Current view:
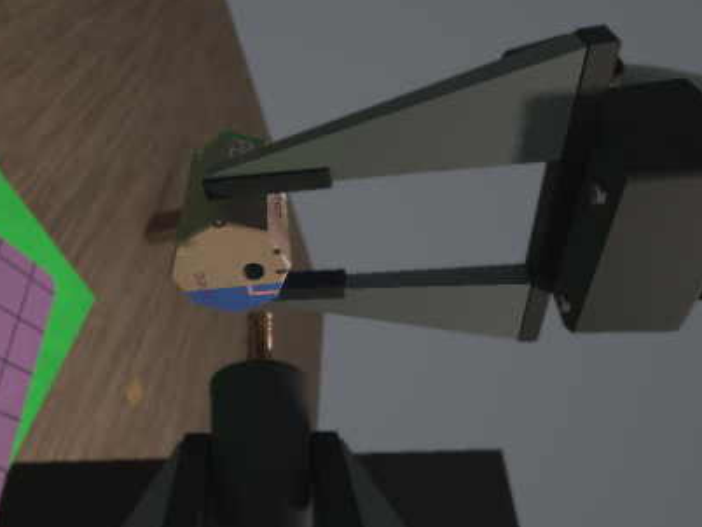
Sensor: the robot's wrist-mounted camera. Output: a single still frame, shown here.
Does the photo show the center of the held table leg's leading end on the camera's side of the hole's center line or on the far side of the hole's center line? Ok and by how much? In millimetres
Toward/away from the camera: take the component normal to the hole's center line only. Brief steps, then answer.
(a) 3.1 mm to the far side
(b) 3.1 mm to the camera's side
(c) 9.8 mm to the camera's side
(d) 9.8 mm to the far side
Tip at (258, 316), hole at (253, 271)
Gap along the axis ≈ 20.6 mm
Pushed straight in, it lands at (258, 263)
Its miss has a component of 8.1 px towards the camera
Scale that way ≈ 2.62 px/mm
Offset = 8.1 / 2.62 = 3.1 mm
Final answer: b
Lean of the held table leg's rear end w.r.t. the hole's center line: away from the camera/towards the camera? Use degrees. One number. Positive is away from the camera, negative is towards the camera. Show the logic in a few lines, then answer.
Tip at (258, 316)
30 mm back along its center line: (260, 427)
If it were straight, that would be at (258, 420)
The difference has a component of 8.8 px away from the camera
At about 2.45 px/mm, that's 8.8 / 2.45 = 3.6 mm
Its rear end leans asin(3.6 / 30) = 7° that way, so its tip points towards the camera
Final answer: +7
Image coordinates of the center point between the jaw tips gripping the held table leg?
(261, 447)
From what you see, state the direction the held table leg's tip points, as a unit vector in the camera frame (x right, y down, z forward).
[0.00, -0.79, 0.61]
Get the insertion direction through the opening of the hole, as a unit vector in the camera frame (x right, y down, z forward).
[0.01, -0.71, 0.70]
